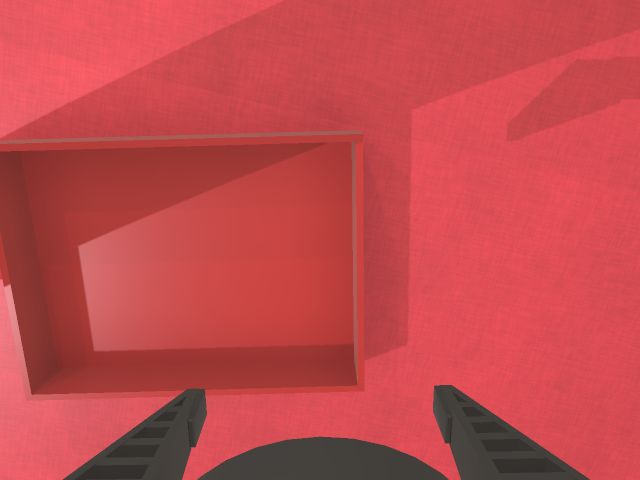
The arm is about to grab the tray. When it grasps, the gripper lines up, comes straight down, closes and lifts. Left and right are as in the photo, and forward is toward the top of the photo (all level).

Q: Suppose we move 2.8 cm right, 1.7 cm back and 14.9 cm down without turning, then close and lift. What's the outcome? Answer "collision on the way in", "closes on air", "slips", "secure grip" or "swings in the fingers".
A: secure grip

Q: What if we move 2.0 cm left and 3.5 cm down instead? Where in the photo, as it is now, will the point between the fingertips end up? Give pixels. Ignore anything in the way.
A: (267, 349)

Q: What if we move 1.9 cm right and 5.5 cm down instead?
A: (363, 327)
